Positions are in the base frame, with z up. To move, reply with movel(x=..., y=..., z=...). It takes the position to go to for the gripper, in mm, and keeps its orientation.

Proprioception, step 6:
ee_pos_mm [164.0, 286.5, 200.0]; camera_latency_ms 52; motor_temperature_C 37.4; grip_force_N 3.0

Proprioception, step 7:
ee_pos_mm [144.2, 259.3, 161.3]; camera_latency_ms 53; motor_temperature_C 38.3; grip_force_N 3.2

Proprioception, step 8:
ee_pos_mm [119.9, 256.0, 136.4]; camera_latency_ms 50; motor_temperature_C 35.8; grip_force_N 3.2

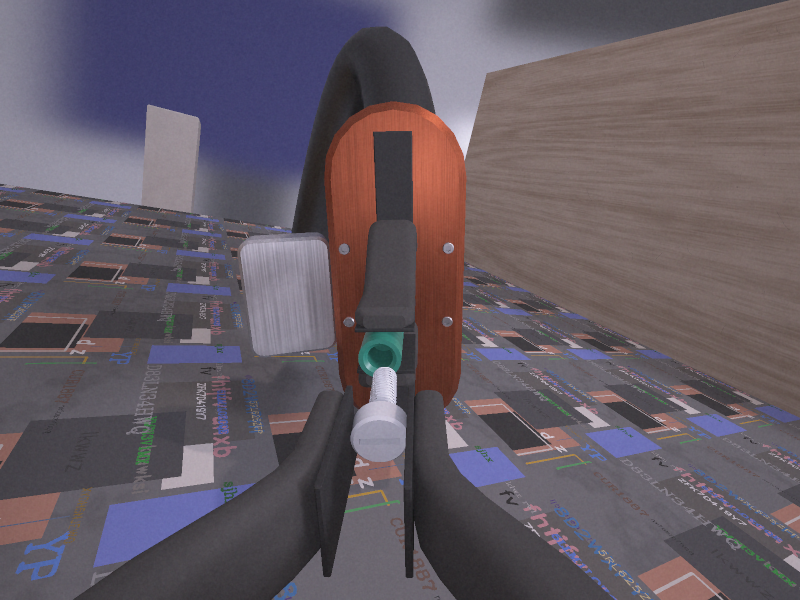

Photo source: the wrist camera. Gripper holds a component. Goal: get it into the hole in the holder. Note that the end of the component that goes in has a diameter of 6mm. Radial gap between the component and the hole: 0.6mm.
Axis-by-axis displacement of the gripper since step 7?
[-24.3, -3.3, -24.9]
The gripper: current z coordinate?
136.4 mm
